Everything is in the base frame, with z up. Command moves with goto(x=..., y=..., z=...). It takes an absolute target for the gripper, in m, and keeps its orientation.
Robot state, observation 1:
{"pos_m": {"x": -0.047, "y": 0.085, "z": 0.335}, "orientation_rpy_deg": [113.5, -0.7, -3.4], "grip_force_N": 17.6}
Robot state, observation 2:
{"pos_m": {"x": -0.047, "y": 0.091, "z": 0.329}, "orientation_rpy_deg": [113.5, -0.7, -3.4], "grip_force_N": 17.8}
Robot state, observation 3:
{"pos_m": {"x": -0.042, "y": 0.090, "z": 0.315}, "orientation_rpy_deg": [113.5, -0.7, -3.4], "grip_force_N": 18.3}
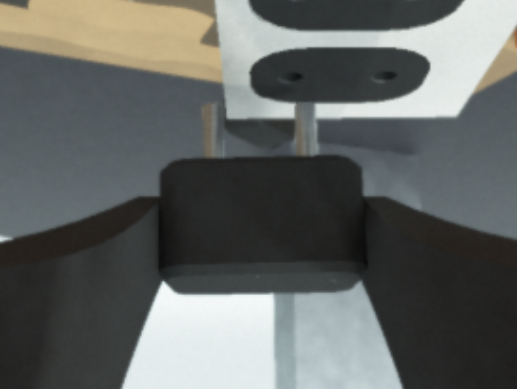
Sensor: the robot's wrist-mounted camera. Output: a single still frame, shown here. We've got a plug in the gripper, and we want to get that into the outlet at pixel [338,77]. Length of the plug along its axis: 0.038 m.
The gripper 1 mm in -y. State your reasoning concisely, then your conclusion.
Now at {"x": -0.042, "y": 0.090, "z": 0.315}
Move by {"x": 0.000, "y": -0.001, "z": 0.000}
x: -0.042 + 0.000 = -0.042
y: 0.090 - 0.001 = 0.089
z: 0.315 + 0.000 = 0.315
Final answer: goto(x=-0.042, y=0.089, z=0.315)
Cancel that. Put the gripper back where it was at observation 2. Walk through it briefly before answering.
Now at {"x": -0.042, "y": 0.090, "z": 0.315}
Move by {"x": -0.005, "y": 0.001, "z": 0.014}
x: -0.042 - 0.005 = -0.047
y: 0.090 + 0.001 = 0.091
z: 0.315 + 0.014 = 0.329
Final answer: goto(x=-0.047, y=0.091, z=0.329)
